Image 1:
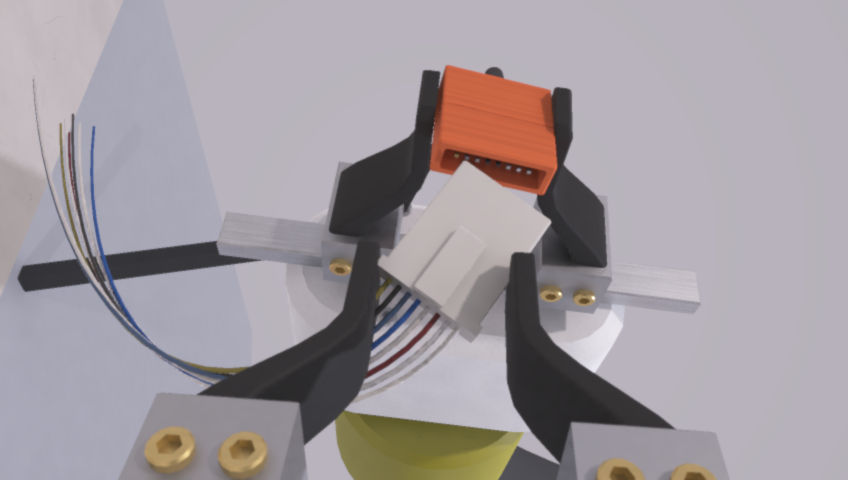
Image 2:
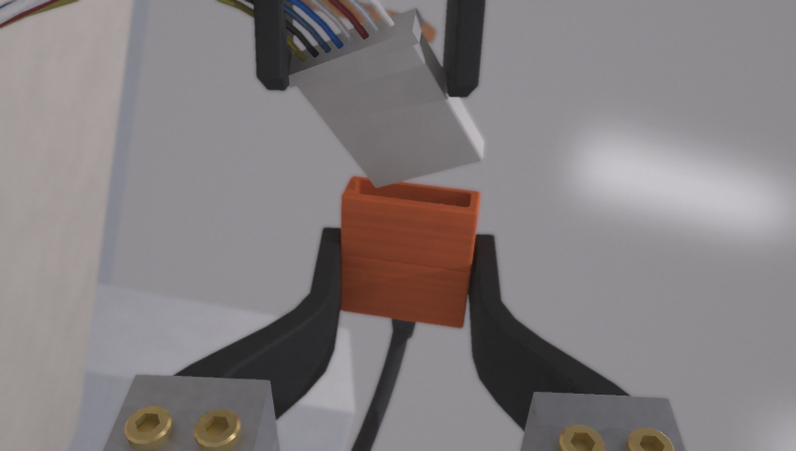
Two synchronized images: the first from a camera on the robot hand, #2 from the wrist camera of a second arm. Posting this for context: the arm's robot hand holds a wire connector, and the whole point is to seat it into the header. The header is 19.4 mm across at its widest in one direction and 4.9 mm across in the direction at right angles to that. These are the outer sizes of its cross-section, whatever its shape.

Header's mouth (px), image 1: [492, 169]
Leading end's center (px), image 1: [505, 194]
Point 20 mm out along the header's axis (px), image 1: [492, 250]
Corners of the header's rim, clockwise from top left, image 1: [445, 148], [547, 171], [538, 190], [438, 167]
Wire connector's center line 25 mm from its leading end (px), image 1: [425, 301]
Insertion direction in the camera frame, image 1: [0.06, -0.74, 0.67]
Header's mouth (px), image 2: [412, 193]
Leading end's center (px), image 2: [429, 165]
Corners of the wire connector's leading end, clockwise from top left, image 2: [379, 169], [485, 140], [483, 162], [375, 189]
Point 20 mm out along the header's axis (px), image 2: [419, 75]
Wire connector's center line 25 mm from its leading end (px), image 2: [348, 46]
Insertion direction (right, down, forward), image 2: [-0.05, 0.85, 0.52]
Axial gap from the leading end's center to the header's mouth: 0.55 cm
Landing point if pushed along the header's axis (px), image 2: [426, 196]
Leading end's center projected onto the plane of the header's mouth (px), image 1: [505, 174]
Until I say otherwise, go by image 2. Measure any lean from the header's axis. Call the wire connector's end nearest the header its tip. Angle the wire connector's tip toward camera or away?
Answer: toward
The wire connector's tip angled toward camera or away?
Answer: away
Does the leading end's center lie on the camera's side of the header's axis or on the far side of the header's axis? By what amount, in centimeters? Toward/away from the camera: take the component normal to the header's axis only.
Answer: Camera's side, 0.07 cm
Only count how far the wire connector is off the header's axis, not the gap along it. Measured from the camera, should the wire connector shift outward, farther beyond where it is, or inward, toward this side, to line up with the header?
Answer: Outward
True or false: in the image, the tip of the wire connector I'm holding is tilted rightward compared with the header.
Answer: True
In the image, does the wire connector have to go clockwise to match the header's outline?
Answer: No.
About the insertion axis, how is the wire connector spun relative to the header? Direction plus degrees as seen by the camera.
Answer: CW 2°
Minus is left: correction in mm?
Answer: -2.4 mm
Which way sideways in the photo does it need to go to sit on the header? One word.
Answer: left
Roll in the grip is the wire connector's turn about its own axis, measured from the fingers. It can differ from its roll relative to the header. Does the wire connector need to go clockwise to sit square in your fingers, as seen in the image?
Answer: No
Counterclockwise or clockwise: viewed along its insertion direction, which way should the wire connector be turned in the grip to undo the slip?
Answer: It should be turned counterclockwise in the grip.
